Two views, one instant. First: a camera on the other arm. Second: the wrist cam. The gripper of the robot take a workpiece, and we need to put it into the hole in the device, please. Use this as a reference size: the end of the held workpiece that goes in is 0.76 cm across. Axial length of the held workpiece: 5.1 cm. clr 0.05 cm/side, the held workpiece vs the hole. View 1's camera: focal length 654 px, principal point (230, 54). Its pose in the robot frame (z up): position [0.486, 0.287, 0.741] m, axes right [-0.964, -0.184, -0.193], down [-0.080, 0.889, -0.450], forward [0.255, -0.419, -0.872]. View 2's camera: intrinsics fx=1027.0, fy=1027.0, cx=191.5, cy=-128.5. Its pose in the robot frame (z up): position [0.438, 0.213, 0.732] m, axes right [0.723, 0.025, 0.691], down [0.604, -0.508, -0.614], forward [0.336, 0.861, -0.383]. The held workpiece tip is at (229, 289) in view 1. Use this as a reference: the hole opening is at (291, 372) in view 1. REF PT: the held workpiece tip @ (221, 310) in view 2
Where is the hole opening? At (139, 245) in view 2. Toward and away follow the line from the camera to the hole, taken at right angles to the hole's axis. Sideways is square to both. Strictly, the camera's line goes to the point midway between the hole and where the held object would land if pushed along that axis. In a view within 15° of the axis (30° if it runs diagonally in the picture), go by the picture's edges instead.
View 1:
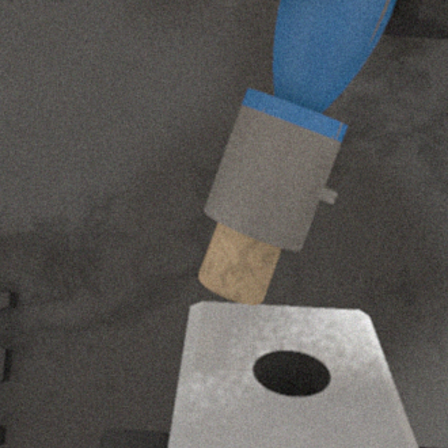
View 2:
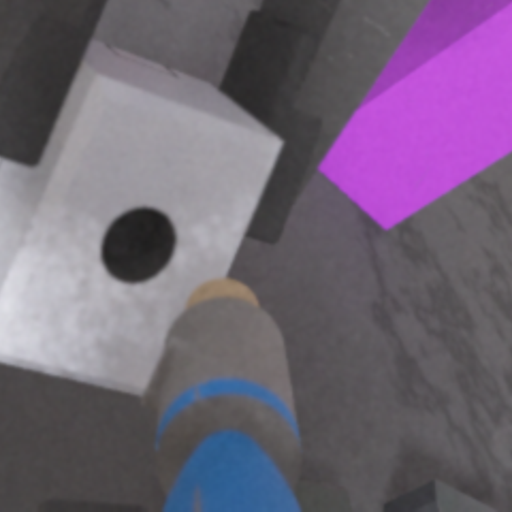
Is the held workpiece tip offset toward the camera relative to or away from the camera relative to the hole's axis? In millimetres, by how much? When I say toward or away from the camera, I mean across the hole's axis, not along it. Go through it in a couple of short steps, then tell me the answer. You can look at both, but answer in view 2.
View 2: tip at (221, 310), hole at (139, 245)
View 1: tip at (229, 289), hole at (291, 372)
Let g be the gap along the axis, d the offset away from view 2's camera, and s the offset to the right in view 2
s ≈ 2.9 mm
In view 2 it looks 10.1 mm out along the axis: 0.51 g + 0.86 d - 0.02 s = 10.1
In view 1 it looks 7.4 mm out along the axis: 0.85 g + 0.23 d - 0.48 s = 7.4
Solving: g = 8.5 mm, d = 6.8 mm
So: Away, 6.8 mm

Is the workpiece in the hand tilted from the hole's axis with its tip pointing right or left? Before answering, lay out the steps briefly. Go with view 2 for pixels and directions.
Tip at (221, 310)
20 mm back along its center line: (228, 448)
If it were straight, that would be at (312, 429)
The difference has a component of 79.8 px left
At about 12.54 px/mm, that's 79.8 / 12.54 = 6.4 mm
Its back end leans asin(6.4 / 20) = 19° that way, so its tip points right
So: Right
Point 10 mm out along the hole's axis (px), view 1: (297, 285)
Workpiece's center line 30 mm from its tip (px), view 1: (323, 36)
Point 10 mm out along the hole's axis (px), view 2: (169, 290)
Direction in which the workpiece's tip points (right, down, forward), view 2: [0.00, -0.14, 0.99]
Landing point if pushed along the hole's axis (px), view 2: (192, 271)
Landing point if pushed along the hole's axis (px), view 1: (225, 362)

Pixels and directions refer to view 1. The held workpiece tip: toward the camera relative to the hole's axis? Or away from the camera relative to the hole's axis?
Away
